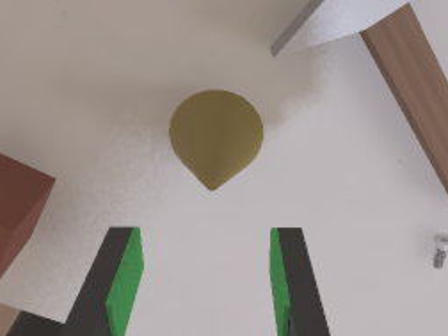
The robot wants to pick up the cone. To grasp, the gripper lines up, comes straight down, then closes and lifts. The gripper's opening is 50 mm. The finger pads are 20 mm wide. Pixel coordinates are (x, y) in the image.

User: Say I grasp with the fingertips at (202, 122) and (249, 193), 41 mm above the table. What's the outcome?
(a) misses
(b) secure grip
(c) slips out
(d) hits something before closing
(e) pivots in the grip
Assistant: b
